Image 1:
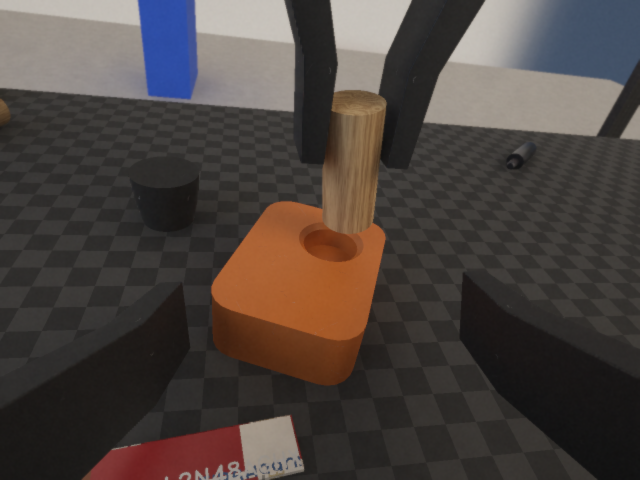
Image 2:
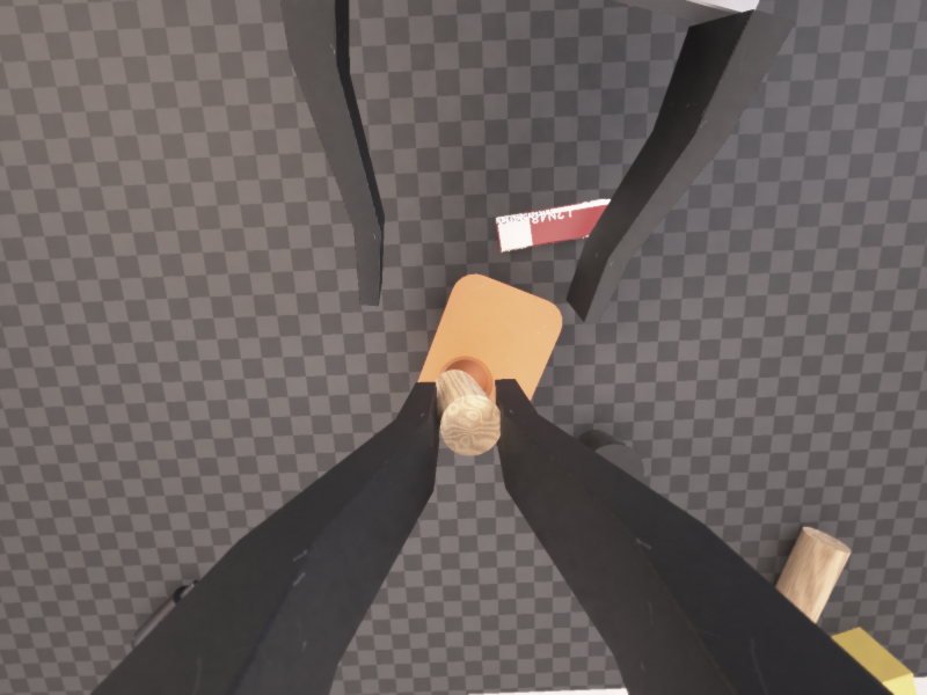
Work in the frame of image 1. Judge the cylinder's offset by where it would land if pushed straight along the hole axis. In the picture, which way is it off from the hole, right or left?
right
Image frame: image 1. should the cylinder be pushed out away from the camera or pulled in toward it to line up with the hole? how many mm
pulled in toward the camera, 1.7 mm
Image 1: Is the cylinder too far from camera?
Yes
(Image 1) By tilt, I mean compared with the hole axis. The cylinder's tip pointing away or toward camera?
away
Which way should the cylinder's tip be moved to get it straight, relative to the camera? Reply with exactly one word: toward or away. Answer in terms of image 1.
toward
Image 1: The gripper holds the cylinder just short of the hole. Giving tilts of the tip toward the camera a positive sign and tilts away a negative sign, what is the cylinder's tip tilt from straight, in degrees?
-6°
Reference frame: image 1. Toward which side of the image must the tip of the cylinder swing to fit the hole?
Left
